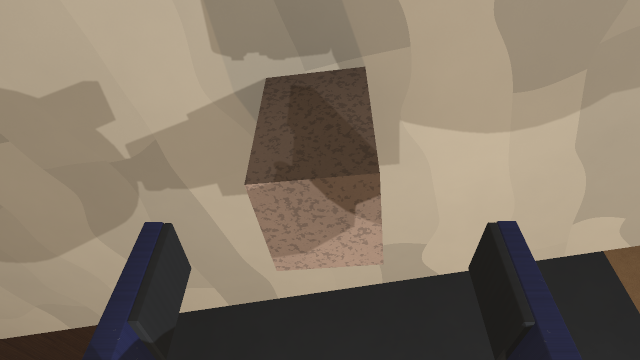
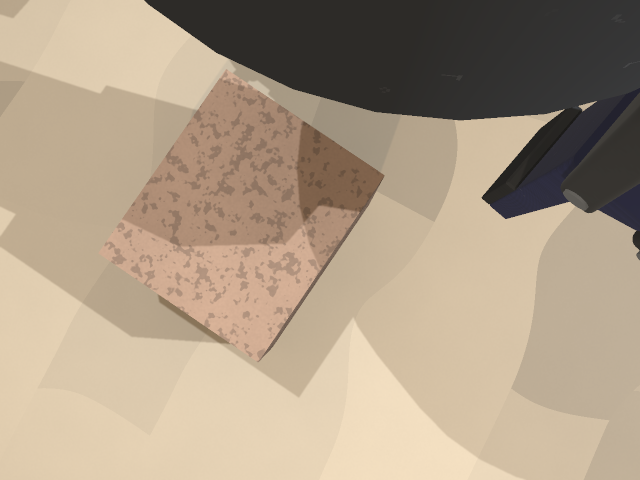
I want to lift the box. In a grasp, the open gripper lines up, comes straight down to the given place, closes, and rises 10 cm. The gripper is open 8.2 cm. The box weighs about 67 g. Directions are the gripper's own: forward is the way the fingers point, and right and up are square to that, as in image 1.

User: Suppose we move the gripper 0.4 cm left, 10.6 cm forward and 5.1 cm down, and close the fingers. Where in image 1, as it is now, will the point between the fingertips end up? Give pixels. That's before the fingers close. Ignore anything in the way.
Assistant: (321, 144)

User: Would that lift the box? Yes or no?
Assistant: Yes

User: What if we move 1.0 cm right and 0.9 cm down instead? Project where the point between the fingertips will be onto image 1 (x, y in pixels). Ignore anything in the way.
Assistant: (362, 263)

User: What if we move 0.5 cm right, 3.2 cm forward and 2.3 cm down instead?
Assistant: (342, 211)

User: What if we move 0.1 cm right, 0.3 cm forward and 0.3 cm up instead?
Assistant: (332, 232)

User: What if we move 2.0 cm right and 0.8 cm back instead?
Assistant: (403, 271)

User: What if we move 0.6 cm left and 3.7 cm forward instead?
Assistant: (312, 158)

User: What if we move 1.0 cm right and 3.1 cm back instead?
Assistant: (371, 357)

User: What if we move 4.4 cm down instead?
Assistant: (329, 320)
